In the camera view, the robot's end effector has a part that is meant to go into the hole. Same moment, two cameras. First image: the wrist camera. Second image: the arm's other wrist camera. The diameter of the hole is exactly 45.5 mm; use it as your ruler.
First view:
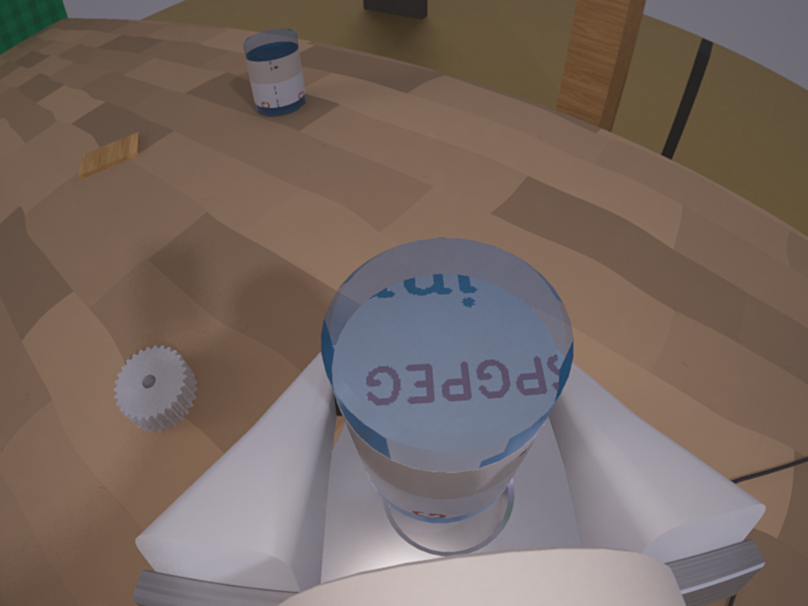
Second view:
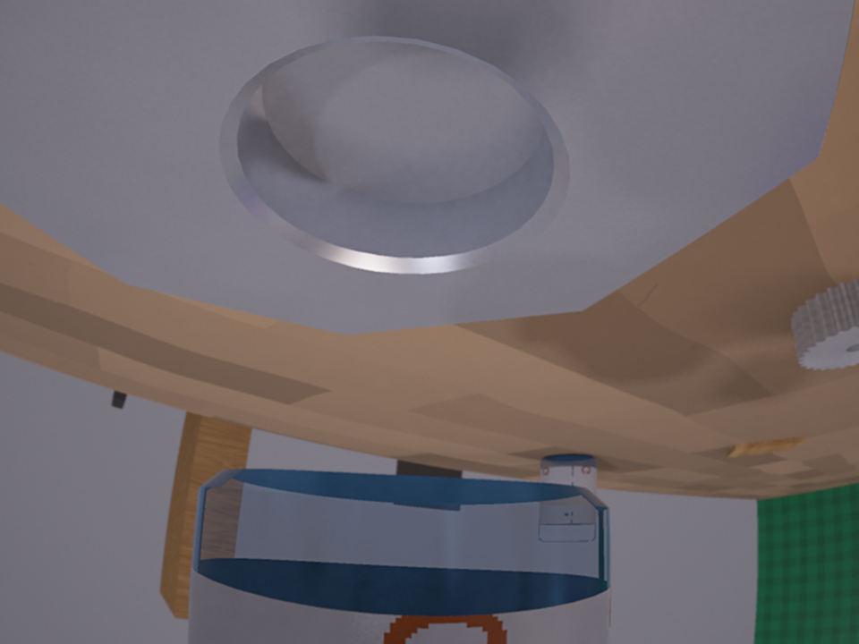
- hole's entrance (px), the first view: (449, 491)
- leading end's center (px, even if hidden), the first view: (440, 450)
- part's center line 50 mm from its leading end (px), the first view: (445, 368)
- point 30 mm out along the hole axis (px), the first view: (456, 468)
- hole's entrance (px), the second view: (390, 185)
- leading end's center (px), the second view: (404, 494)
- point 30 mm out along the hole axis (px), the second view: (360, 394)
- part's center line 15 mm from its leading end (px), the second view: (398, 624)
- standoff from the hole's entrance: 41 mm
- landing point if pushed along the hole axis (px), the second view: (430, 199)
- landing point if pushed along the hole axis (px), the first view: (433, 485)

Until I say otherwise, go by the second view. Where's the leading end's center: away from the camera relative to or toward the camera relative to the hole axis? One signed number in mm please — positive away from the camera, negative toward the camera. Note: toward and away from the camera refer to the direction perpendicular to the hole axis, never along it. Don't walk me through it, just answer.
2
